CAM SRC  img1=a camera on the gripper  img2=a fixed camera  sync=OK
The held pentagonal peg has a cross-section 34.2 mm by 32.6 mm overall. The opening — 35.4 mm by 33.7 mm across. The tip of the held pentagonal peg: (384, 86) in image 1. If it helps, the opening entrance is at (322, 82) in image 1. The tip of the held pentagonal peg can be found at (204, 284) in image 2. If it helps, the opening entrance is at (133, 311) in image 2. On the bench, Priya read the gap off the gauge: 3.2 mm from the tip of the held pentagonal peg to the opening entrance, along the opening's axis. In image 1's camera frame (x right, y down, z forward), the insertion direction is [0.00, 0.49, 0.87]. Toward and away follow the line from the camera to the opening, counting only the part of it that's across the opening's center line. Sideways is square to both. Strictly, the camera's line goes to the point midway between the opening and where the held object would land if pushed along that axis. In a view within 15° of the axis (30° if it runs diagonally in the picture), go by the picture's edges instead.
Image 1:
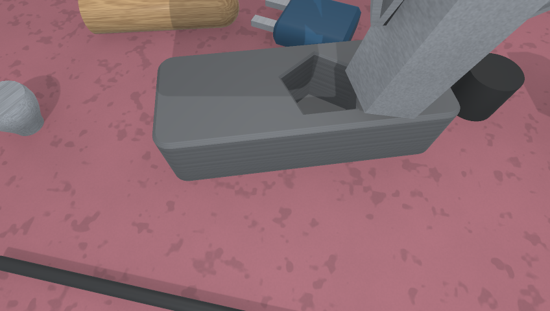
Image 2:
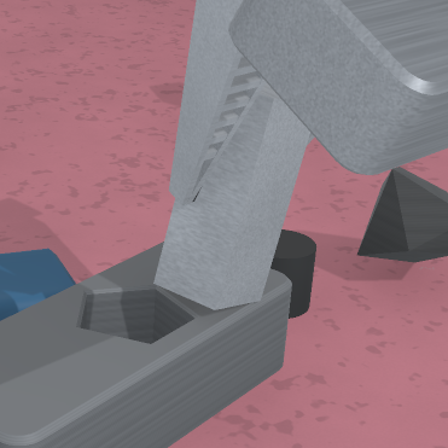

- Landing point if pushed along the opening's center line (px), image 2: (203, 293)
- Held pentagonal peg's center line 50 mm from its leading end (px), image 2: (246, 132)
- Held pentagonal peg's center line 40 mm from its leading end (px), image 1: (452, 4)
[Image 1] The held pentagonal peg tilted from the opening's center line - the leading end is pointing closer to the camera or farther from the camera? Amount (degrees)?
Farther, 1°
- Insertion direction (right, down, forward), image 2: [-0.06, 0.90, 0.44]
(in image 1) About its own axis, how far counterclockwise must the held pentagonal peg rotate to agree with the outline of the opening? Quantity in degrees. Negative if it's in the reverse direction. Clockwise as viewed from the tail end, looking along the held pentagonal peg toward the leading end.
8
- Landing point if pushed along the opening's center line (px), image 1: (382, 91)
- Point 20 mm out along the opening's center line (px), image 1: (330, 45)
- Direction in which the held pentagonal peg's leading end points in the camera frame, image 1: [-0.17, 0.41, 0.90]
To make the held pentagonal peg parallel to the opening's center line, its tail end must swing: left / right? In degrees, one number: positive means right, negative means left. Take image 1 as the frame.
-11
